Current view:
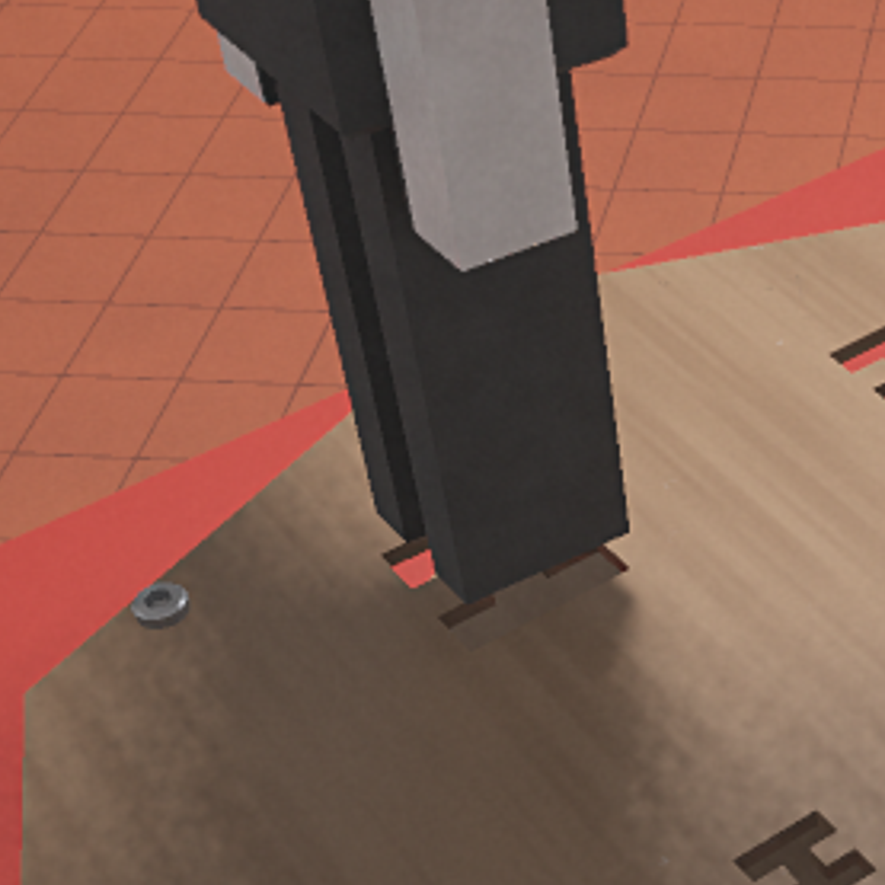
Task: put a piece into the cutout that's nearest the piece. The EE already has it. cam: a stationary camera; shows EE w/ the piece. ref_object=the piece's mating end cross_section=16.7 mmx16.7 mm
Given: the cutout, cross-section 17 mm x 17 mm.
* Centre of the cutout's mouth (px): (504, 562)
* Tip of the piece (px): (502, 522)
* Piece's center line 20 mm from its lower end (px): (468, 334)
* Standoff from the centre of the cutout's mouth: 6.5 mm
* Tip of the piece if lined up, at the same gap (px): (491, 509)
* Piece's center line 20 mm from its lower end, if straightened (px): (456, 343)
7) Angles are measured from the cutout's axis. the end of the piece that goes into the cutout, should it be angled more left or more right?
right
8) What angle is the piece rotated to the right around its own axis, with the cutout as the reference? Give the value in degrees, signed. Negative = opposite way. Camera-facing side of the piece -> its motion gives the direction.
0
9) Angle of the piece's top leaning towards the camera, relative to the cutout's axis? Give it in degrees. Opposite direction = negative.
-3
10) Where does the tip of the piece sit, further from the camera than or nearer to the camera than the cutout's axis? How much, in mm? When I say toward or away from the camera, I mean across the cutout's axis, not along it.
Nearer, 2.2 mm
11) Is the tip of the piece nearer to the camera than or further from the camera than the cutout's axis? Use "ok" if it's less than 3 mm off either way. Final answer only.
ok
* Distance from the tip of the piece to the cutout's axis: 2.3 mm
